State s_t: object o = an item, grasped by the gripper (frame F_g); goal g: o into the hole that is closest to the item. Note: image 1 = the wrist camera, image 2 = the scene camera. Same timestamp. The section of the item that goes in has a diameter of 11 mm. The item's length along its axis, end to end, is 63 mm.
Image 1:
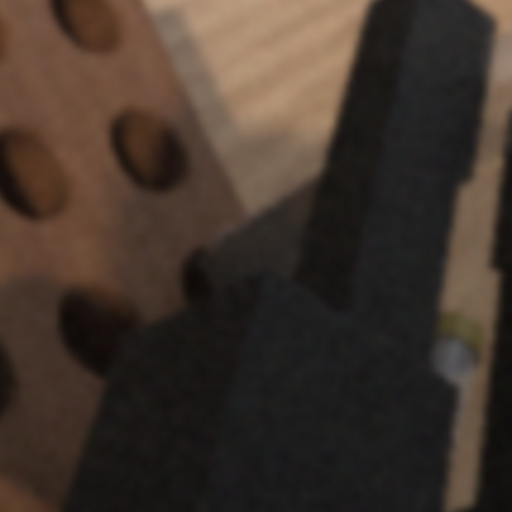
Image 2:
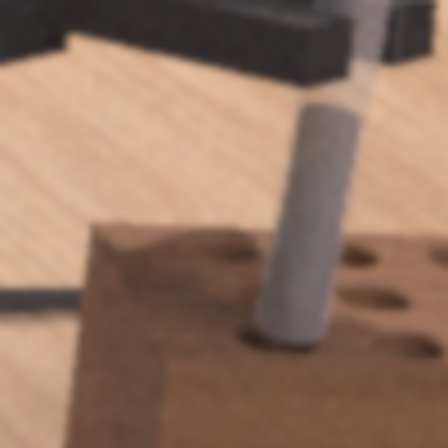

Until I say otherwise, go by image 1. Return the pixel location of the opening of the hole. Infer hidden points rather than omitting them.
(221, 292)
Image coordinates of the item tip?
(234, 275)
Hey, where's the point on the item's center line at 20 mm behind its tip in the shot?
(336, 209)
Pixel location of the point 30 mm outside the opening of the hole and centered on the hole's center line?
(376, 203)
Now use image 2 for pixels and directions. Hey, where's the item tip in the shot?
(289, 329)
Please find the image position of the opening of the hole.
(277, 339)
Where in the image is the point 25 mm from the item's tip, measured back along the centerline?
(318, 176)
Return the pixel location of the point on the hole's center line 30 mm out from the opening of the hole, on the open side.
(301, 152)
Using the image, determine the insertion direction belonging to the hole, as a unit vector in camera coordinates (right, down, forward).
[-0.13, 0.98, 0.16]
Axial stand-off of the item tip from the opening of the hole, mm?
2.2 mm
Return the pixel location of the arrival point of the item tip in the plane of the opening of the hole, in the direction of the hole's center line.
(287, 343)
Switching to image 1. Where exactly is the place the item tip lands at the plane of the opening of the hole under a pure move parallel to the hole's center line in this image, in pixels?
(224, 280)
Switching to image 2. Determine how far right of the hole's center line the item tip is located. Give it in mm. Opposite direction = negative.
1.7
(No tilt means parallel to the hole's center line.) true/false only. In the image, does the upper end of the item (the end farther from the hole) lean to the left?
false
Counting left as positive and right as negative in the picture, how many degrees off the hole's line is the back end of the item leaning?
-3.2°
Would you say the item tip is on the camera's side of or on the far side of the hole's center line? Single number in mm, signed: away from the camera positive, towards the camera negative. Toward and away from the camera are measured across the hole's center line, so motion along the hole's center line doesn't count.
-1.1
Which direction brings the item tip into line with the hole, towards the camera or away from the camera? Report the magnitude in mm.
1.1 mm away
